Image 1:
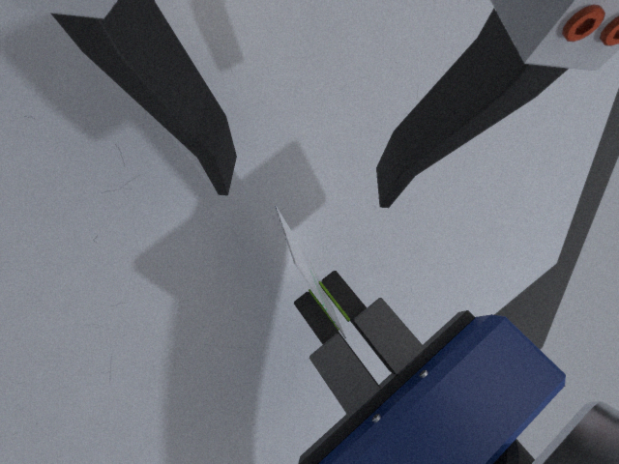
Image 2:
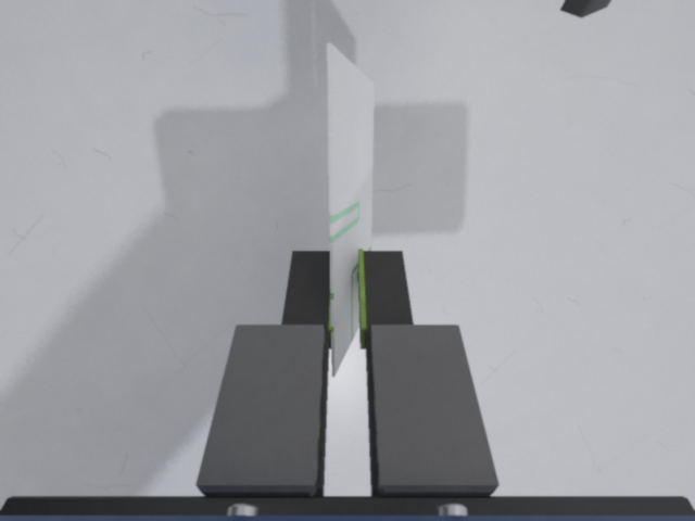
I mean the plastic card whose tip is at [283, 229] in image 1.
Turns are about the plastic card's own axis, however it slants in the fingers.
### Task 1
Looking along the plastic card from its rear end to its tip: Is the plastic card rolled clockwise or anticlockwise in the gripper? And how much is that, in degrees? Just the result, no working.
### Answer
14.3 deg anticlockwise
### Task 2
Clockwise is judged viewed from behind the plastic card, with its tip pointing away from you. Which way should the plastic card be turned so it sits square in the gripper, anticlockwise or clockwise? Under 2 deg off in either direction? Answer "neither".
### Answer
Clockwise
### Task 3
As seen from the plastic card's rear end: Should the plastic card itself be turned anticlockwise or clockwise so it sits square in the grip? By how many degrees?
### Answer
14.3 deg clockwise
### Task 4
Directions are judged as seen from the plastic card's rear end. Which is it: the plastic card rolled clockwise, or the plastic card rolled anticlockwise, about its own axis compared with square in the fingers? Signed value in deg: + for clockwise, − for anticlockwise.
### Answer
-14.3
